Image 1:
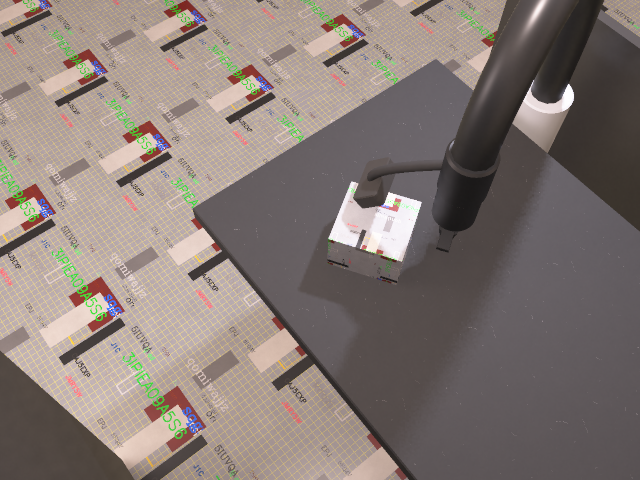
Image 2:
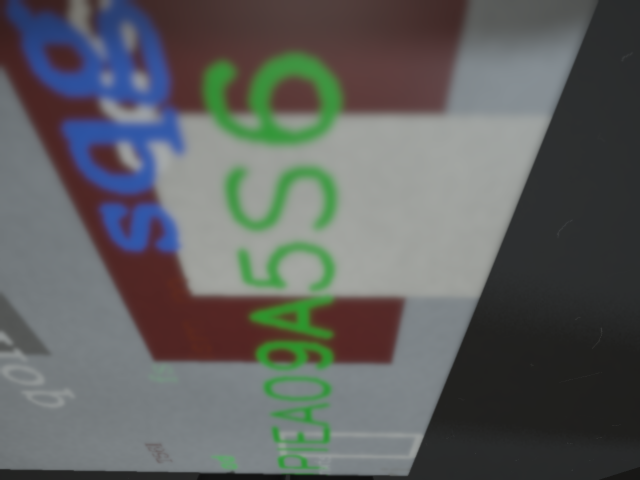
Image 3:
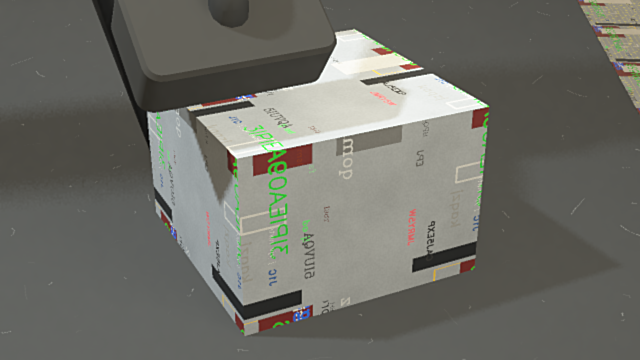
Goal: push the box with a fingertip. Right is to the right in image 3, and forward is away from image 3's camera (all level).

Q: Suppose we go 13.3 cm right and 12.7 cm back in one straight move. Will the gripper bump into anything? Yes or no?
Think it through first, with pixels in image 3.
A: Path of the gripper's tip: (167, 153) to (473, 298)
Height above the table: 0.6 cm to 0.6 cm
After 3.9 cm, a finger hits the box at (177, 57).
Answer: Yes
